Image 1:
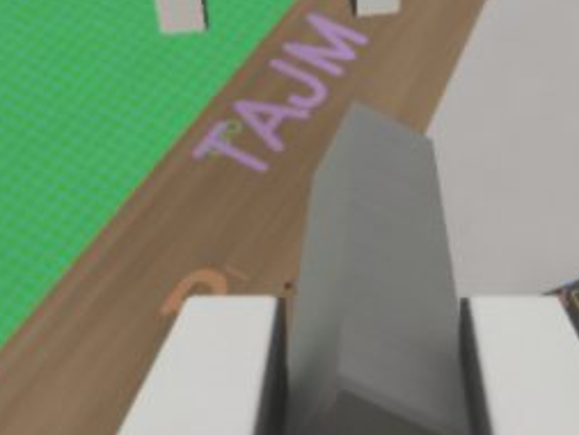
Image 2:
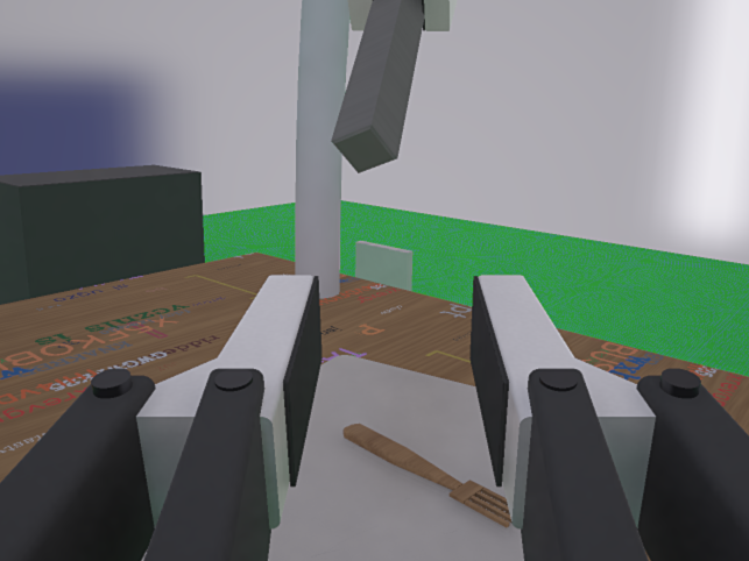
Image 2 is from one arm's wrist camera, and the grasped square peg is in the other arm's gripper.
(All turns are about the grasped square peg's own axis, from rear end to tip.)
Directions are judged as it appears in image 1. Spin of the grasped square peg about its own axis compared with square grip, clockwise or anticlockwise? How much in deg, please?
28° clockwise

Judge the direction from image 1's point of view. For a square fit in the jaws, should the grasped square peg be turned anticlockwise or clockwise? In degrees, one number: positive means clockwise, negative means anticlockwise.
-28
